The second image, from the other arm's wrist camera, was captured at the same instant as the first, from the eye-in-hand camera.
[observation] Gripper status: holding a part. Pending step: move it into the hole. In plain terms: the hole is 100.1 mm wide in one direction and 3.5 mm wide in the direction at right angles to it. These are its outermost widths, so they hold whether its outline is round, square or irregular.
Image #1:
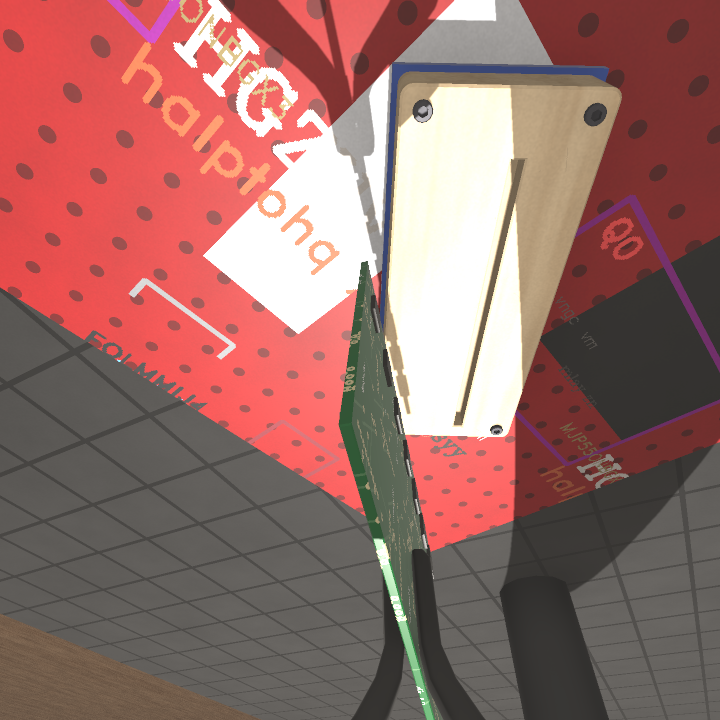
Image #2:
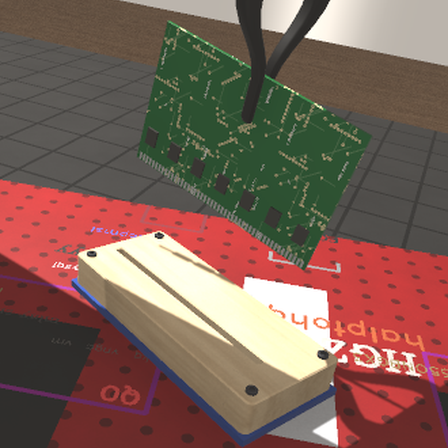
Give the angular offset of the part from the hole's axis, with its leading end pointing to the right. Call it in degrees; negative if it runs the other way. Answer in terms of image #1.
-2
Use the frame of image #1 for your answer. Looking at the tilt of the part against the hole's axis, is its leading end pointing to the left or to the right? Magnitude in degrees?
left, 2°
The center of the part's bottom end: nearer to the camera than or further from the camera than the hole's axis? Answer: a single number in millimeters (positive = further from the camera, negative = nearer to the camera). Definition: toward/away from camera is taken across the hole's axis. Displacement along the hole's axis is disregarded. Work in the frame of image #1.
7.1
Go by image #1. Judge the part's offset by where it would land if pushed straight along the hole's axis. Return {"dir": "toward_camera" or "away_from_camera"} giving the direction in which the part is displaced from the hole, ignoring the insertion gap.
{"dir": "away_from_camera"}
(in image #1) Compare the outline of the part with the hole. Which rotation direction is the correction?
Clockwise
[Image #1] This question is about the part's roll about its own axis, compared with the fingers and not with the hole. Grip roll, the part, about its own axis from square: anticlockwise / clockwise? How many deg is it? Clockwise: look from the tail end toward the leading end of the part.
anticlockwise, 13°
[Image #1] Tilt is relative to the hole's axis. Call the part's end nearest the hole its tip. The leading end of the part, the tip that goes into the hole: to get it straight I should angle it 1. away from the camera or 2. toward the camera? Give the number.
2
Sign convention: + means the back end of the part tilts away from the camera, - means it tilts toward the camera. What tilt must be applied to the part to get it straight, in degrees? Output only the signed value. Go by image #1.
+11
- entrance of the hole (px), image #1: [481, 322]
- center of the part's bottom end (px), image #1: [400, 423]
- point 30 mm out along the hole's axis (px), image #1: [500, 387]
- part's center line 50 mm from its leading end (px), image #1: [408, 580]
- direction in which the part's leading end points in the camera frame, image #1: [0.04, -0.49, 0.87]
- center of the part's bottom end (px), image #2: [216, 210]
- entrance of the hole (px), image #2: [182, 298]
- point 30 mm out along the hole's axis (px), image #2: [190, 239]
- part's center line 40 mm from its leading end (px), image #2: [243, 130]
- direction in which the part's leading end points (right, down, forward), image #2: [-0.25, 0.71, 0.65]
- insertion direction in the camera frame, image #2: [-0.11, 0.82, 0.56]
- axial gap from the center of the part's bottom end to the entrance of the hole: 31.5 mm
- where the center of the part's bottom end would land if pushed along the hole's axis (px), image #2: [206, 269]
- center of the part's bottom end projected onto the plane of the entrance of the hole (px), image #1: [396, 354]
